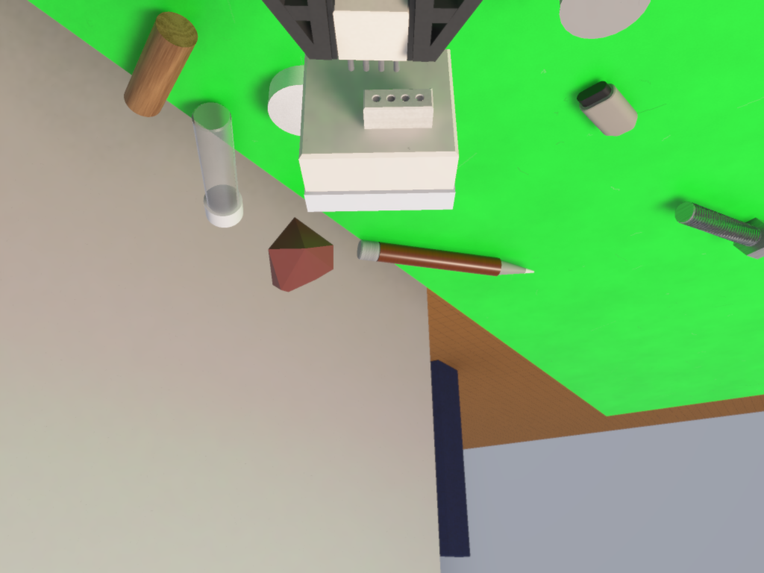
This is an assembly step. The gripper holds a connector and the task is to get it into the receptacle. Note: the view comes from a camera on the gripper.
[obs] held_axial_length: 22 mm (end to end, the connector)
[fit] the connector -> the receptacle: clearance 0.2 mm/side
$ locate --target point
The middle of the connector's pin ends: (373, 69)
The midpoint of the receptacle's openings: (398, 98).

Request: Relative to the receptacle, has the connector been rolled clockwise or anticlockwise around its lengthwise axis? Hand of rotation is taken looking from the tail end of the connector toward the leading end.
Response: Clockwise

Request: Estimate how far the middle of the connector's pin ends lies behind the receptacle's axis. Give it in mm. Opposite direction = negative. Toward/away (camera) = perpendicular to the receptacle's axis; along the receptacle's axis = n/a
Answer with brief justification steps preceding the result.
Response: Leading end at (373, 69), receptacle at (398, 98)
Gap along the axis ≈ 7.1 mm
Pushed straight in, it lands at (374, 91)
Its miss has a component of 7.1 px away from the viewer
Scale that way ≈ 3.16 px/mm
Offset = 7.1 / 3.16 = 2.2 mm
So: 2.2

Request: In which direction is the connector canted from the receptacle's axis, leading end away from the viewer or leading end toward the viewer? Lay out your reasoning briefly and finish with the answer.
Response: If it were straight, the connector would be seen about 45° from end-on
It's seen about 35° from end-on
Its tail end leans 45 - 35 = 10° toward the viewer, so its leading end points away from the viewer
So: Away

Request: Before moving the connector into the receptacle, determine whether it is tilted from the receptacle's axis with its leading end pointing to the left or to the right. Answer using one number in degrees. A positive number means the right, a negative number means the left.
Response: 0

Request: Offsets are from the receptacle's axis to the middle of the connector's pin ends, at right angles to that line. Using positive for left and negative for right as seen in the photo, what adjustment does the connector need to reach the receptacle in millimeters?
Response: -5.7 mm

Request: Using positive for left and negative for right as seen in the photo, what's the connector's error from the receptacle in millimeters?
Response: +5.7 mm
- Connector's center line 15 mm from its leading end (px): (372, 25)
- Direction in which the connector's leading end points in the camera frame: [0.01, 0.26, 0.97]
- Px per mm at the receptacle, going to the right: 4.1
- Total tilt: 11°
